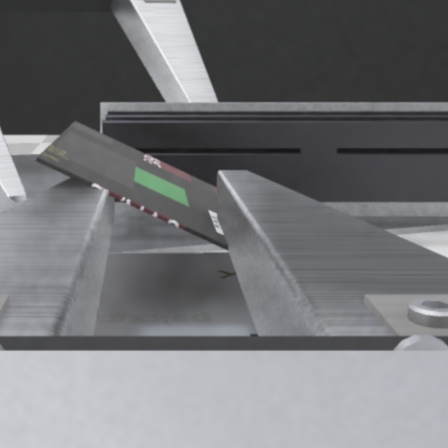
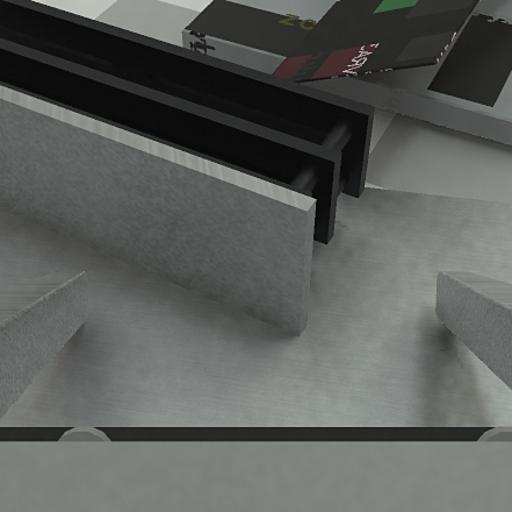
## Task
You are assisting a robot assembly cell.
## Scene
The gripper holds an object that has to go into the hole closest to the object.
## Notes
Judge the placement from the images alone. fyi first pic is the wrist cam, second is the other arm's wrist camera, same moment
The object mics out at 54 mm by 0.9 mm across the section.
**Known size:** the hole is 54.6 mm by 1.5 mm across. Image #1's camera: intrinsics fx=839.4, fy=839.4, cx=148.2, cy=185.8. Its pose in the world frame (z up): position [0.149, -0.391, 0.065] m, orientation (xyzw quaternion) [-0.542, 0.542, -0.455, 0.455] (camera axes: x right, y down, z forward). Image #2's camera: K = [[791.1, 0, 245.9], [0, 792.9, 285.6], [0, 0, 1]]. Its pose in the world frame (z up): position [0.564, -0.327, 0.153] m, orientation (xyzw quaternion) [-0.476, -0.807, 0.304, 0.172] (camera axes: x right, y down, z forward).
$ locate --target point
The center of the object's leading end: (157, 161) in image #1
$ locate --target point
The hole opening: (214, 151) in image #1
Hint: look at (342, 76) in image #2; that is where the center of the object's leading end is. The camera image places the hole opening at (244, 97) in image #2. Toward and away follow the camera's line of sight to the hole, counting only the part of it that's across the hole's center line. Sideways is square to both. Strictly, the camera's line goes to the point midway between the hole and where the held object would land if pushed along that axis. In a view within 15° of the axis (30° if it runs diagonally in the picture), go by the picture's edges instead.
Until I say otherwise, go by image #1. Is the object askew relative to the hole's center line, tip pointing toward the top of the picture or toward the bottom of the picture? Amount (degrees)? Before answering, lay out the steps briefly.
Tip at (157, 161)
50 mm back along its center line: (160, 188)
If it were straight, that would be at (160, 192)
The difference has a component of 3.5 px toward the top of the picture
At about 4.17 px/mm, that's 3.5 / 4.17 = 0.8 mm
Its rear end leans asin(0.8 / 50) = 1° that way, so its tip points toward the bottom of the picture
=> 1° down

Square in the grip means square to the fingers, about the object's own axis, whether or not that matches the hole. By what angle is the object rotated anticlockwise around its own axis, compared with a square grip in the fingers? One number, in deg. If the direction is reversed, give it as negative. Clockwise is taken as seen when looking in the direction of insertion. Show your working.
Across its tip, its midline runs from (79, 124) to (235, 198)
Square in the fingers, that would run from (71, 161) to (244, 161)
So it's rolled about 25° clockwise
=> -25

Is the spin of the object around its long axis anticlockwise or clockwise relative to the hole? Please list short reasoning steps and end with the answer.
Across its tip, its midline runs from (79, 124) to (235, 198)
Matched to the hole, that would run from (71, 161) to (244, 161)
So it's rolled about 25° clockwise
=> clockwise

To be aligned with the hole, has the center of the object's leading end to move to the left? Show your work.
Tip at (157, 161), hole at (214, 151)
Gap along the axis ≈ 20.9 mm
Pushed straight in, it lands at (157, 152)
Its miss has a component of 57.6 px to the left
Scale that way ≈ 3.13 px/mm
Offset = 57.6 / 3.13 = 18.4 mm
=> no

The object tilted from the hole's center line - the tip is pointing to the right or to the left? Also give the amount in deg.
0°
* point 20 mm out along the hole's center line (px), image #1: (220, 160)
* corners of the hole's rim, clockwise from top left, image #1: (131, 149), (297, 149), (297, 153), (131, 153)
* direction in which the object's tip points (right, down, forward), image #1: [0.00, -0.16, 0.99]
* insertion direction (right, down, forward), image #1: [0.00, -0.17, 0.98]
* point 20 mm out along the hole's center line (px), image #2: (279, 58)
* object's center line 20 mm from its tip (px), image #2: (371, 38)
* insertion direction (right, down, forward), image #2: [-0.49, 0.66, -0.57]
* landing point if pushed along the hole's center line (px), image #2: (307, 118)

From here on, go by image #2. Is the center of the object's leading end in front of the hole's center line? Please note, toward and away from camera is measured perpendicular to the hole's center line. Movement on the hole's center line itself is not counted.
yes

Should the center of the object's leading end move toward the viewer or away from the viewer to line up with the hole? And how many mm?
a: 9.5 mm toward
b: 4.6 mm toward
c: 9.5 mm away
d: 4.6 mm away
c
